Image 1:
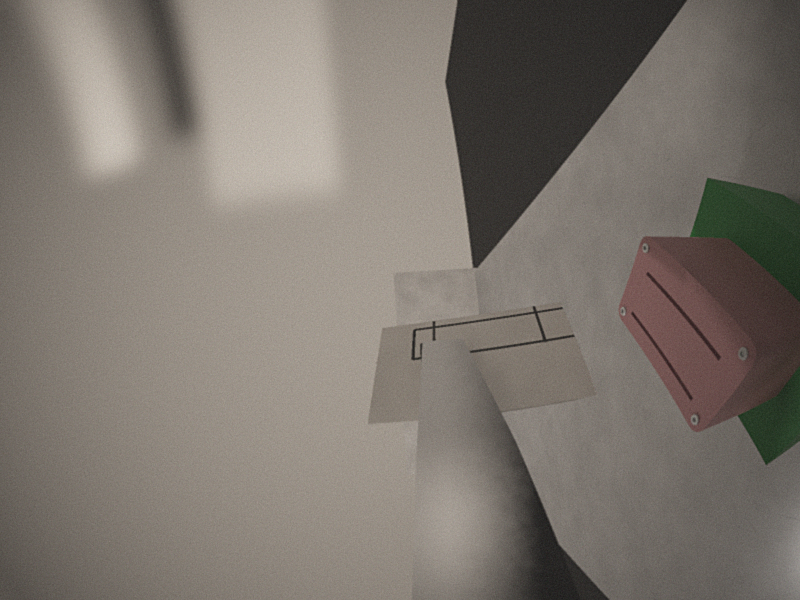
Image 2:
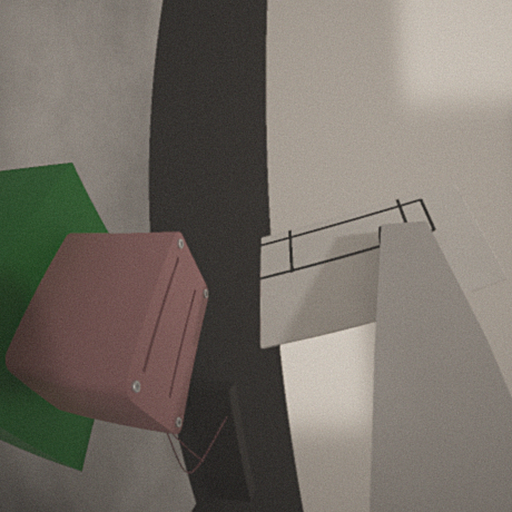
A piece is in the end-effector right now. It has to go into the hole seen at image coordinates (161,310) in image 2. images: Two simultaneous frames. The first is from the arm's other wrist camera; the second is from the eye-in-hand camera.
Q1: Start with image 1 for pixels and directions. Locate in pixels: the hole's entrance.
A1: (660, 352)
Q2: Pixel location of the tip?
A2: (577, 343)
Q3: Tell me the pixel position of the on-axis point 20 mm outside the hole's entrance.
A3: (626, 358)
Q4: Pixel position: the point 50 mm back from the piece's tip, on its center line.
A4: (459, 361)
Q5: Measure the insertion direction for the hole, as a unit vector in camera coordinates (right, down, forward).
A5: [1.00, -0.06, 0.02]
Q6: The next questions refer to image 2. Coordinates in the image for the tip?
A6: (260, 287)
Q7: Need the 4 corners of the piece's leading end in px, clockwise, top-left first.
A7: (261, 240), (262, 241), (261, 345), (260, 344)
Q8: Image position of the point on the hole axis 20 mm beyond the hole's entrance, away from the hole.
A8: (207, 311)
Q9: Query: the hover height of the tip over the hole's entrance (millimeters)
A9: 39.5 mm
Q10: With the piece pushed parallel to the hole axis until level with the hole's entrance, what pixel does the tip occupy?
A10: (169, 287)
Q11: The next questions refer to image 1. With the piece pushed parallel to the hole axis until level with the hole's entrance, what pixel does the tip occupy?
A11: (648, 333)
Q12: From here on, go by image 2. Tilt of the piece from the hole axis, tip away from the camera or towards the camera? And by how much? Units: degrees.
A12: away, 5°
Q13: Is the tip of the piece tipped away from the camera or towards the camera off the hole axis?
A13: away
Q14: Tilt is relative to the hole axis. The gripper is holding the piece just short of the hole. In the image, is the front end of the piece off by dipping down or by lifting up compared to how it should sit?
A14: down
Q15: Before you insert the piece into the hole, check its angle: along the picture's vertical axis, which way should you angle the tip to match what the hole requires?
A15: Up
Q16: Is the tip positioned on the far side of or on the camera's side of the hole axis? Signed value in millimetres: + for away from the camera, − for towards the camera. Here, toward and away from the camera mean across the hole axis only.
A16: 7.3
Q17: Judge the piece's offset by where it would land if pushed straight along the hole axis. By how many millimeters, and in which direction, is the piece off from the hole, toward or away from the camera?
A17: 7.3 mm away from the camera
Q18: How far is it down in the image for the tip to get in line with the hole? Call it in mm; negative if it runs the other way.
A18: 9.3
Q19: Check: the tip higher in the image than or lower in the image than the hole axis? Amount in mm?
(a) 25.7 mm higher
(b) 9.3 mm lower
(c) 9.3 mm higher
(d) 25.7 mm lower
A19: c
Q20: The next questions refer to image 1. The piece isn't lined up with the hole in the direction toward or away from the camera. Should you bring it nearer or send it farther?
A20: Nearer
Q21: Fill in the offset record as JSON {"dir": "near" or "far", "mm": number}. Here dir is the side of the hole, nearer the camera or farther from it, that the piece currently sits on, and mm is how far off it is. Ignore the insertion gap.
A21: {"dir": "far", "mm": 7.4}
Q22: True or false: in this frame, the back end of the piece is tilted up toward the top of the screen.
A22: False
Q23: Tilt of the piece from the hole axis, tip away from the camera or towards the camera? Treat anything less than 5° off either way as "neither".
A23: towards
